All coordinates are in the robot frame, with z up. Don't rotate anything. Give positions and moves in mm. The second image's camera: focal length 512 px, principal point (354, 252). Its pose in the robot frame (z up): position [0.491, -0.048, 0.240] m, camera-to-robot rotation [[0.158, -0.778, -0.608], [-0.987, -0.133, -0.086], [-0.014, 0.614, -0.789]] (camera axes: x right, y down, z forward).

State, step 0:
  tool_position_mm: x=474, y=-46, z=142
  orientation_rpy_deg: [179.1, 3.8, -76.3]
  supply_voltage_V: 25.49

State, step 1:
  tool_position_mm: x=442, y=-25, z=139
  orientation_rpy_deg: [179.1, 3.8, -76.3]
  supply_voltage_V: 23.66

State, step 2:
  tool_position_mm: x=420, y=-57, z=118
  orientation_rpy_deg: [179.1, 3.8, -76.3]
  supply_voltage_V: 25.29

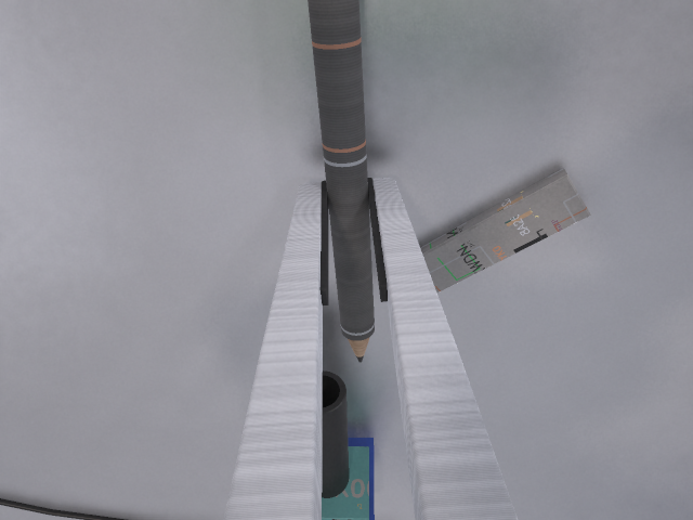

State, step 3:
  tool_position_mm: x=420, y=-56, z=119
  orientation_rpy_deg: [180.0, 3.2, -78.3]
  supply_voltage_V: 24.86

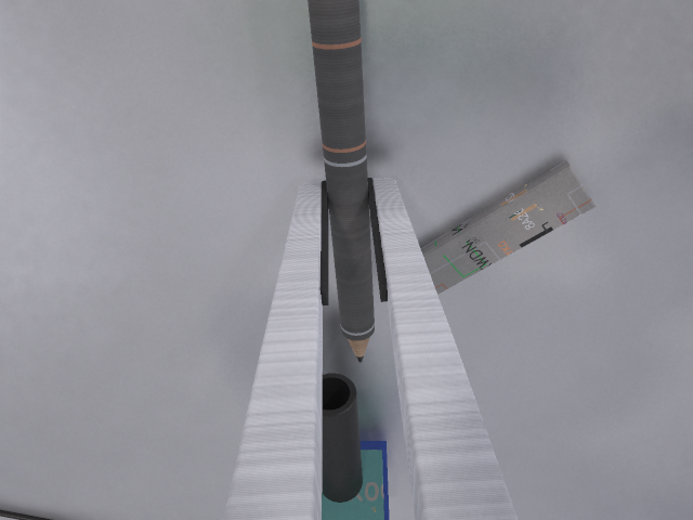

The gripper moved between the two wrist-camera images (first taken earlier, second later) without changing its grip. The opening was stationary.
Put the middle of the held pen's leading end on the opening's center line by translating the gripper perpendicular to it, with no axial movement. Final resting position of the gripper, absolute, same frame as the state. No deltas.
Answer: x=418, y=-45, z=124
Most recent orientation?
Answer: [180.0, 3.2, -78.3]
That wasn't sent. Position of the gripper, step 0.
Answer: x=474, y=-46, z=142
